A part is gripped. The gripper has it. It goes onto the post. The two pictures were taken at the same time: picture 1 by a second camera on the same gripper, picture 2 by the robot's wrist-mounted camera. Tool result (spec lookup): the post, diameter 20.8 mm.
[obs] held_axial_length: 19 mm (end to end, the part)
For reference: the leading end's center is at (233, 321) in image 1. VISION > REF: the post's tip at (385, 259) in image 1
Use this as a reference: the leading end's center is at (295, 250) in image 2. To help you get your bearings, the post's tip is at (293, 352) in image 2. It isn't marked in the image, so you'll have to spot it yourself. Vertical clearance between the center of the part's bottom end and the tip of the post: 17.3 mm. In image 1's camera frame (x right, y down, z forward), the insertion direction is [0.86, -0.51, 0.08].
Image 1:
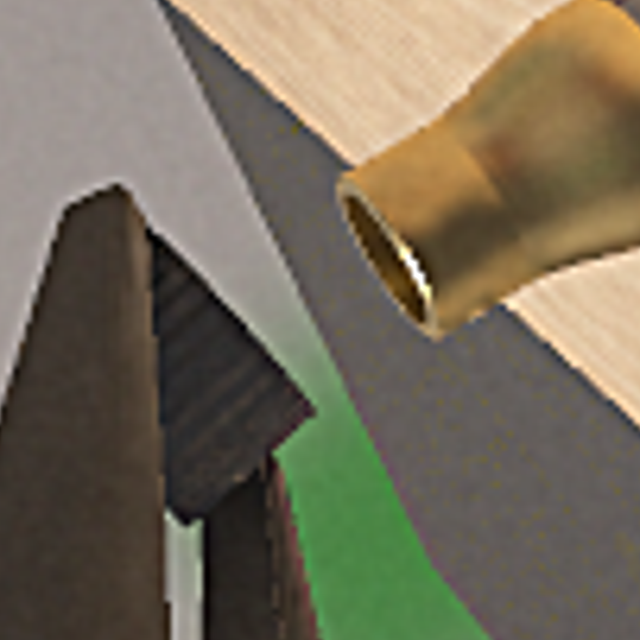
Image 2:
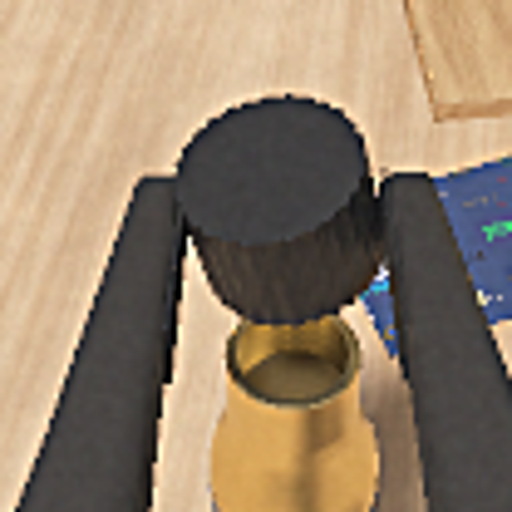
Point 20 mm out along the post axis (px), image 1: (229, 353)
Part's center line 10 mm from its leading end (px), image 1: (166, 381)
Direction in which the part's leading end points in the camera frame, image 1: [0.74, -0.67, 0.05]
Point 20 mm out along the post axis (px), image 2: (292, 266)
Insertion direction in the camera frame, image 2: [0.01, 0.73, 0.68]
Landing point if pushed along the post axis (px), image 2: (295, 324)
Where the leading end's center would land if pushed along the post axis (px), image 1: (366, 241)
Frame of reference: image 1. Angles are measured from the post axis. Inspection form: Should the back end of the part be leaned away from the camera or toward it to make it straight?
The back end should be leaned 2.4° toward the camera.
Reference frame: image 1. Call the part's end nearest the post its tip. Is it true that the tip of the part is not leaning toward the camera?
No
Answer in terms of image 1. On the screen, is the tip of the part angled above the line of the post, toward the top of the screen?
Yes
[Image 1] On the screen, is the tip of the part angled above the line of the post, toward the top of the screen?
Yes
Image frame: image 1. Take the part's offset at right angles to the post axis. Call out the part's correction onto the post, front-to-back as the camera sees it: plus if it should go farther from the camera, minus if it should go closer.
-4.5 mm
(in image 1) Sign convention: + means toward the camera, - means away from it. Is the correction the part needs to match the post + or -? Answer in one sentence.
The correction is +.
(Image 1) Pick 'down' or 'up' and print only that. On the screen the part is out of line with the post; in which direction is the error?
up
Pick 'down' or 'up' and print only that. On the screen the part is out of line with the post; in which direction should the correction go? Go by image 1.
down
